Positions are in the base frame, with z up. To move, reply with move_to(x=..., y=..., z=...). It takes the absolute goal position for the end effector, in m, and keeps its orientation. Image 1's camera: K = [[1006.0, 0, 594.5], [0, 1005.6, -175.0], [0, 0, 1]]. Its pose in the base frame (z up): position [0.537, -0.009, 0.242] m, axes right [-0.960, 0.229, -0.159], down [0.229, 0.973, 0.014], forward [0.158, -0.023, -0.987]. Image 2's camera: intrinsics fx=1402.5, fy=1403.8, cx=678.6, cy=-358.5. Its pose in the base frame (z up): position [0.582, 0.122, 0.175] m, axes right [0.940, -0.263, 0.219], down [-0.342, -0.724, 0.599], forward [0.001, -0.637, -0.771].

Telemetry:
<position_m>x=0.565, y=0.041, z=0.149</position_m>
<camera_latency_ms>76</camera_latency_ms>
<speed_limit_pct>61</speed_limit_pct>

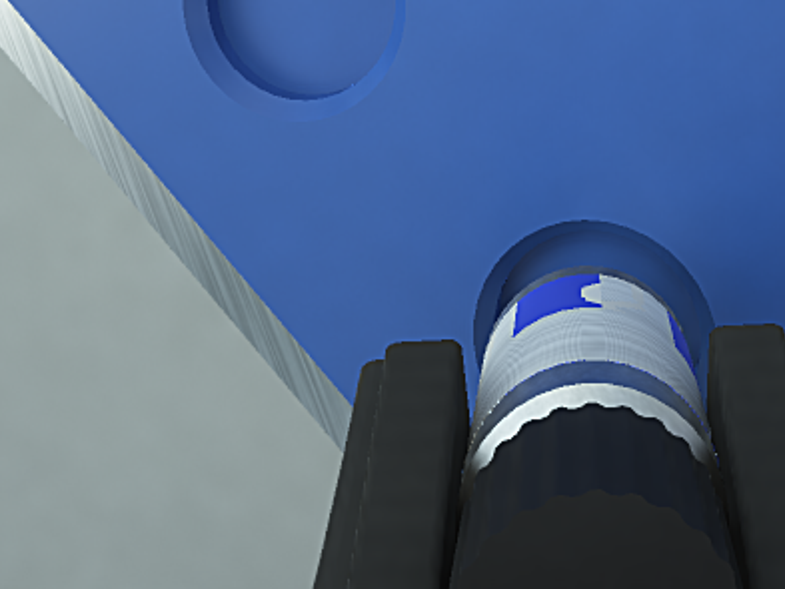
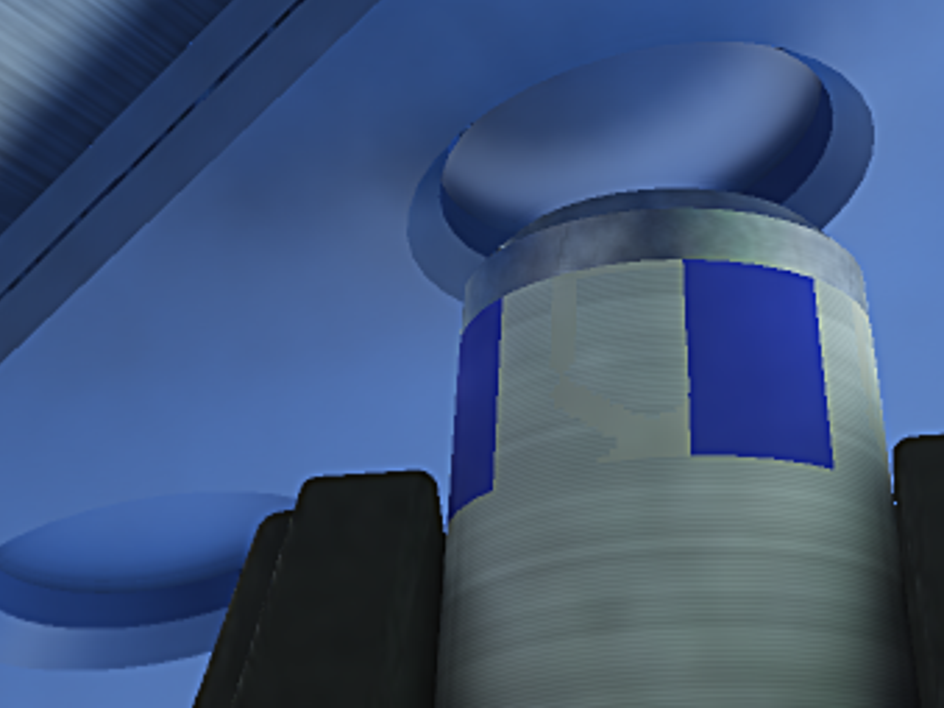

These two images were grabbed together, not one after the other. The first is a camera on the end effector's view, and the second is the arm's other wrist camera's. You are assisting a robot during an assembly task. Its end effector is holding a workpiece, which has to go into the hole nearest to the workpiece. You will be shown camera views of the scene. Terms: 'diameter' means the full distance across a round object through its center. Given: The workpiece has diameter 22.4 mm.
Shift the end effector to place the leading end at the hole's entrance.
move_to(x=0.565, y=0.041, z=0.145)
